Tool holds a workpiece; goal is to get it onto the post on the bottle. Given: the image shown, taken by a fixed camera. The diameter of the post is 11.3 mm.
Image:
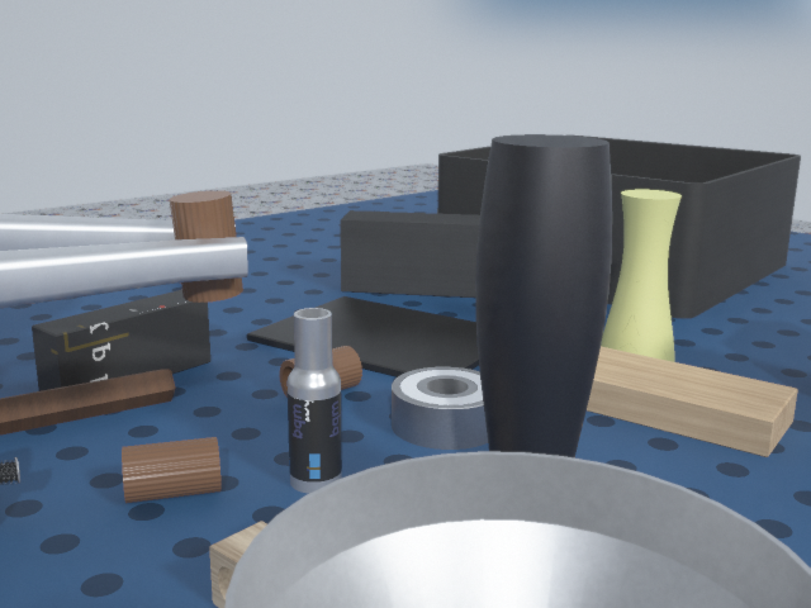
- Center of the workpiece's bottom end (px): [213, 293]
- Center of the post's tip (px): [312, 313]
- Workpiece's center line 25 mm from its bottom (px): [201, 206]
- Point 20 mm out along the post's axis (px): [311, 247]
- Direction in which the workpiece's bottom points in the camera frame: [0.06, 0.95, 0.31]
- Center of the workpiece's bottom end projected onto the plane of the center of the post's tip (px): [214, 323]
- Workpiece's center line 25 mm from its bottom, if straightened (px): [208, 205]
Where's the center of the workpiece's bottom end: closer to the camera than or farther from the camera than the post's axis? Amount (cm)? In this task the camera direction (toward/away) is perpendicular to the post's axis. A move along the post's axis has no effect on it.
Closer, 0.7 cm
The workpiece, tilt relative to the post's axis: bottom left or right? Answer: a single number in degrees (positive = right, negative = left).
4
